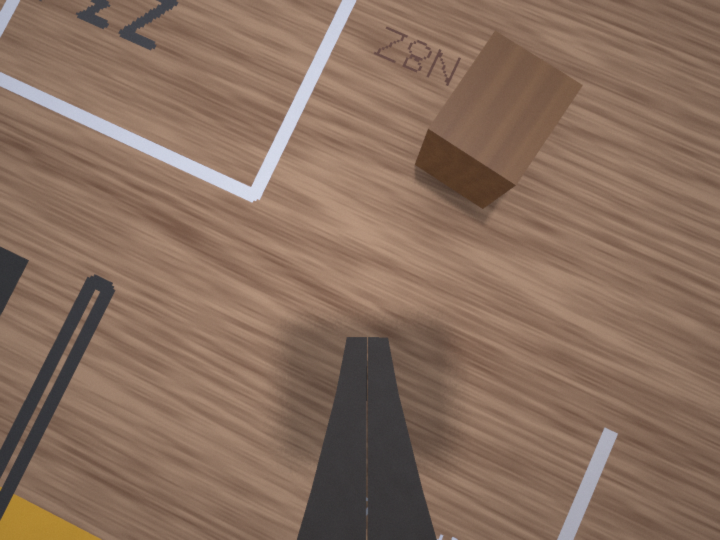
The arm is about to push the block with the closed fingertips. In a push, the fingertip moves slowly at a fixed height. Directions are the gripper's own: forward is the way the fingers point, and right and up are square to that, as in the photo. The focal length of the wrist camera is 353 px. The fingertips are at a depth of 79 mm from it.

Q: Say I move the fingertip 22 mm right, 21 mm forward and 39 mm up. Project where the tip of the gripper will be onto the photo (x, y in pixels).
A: (465, 163)

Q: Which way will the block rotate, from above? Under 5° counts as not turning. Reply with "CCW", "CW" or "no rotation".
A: no rotation

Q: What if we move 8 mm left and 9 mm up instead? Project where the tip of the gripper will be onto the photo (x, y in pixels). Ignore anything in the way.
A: (331, 323)
